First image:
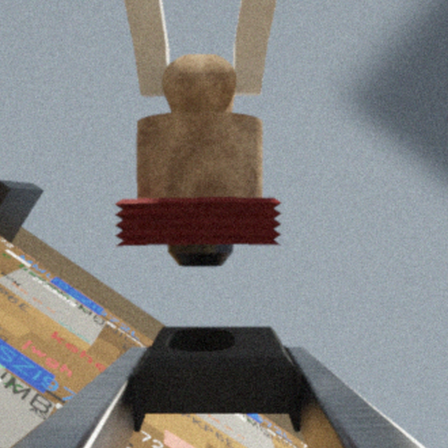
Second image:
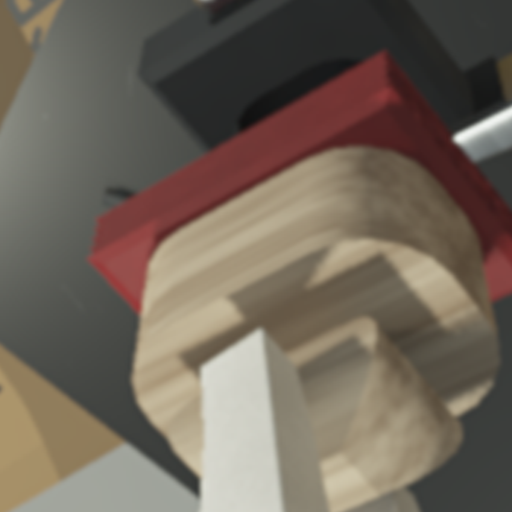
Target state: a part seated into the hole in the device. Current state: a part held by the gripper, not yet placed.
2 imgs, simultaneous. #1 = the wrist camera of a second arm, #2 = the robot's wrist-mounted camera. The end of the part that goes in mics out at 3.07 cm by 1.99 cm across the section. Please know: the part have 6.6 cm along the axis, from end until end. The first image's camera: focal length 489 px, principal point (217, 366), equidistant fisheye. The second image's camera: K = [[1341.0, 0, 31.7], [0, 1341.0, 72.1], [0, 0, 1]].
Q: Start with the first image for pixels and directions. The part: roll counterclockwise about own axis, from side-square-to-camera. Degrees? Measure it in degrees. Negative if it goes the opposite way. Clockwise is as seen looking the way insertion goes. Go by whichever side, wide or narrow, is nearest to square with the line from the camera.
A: -2
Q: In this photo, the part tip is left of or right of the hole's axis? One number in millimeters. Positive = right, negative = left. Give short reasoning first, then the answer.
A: Tip at (201, 264), hole at (200, 338)
Gap along the axis ≈ 23.4 mm
Pushed straight in, it lands at (201, 337)
Its miss has a component of 0.6 px right
Scale that way ≈ 3.13 px/mm
Offset = 0.6 / 3.13 = 0.2 mm
Answer: 0.2
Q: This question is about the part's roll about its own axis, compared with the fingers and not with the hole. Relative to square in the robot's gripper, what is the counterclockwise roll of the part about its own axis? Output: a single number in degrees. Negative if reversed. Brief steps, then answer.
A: Across its tip, its midline runs from (179, 264) to (222, 264)
Square in the fingers, that would run from (179, 264) to (222, 264)
So it's rolled about 0°
Answer: 0
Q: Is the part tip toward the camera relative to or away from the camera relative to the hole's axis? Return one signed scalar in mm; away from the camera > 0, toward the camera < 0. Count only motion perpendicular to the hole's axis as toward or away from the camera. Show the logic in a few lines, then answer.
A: The first image: tip at (201, 264), hole at (200, 338)
The second image: tip at (306, 201), hole at (316, 122)
Let g be the gap along the axis, d the offset away from the first image's camera, and s the offset to the right in the first image
s ≈ 0.2 mm
In the first image it looks 23.4 mm out along the axis: 0.97 g + 0.23 d = 23.4
In the second image it looks -2.2 mm across the axis (right is positive): -0.82 d - 0.57 s = -2.2
Solving: g = 23.5 mm, d = 2.5 mm
Answer: 2.5
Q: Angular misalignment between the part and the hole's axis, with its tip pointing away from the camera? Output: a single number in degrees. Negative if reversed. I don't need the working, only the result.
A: 0
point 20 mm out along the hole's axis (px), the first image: (200, 276)
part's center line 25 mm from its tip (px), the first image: (200, 184)
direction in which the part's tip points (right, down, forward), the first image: [0.00, 0.96, 0.28]
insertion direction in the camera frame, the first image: [0.00, 0.96, 0.28]
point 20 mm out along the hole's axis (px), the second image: (319, 184)
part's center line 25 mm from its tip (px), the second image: (308, 295)
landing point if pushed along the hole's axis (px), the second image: (305, 128)
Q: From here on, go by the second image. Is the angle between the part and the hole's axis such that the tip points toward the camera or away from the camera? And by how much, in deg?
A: 0 degrees
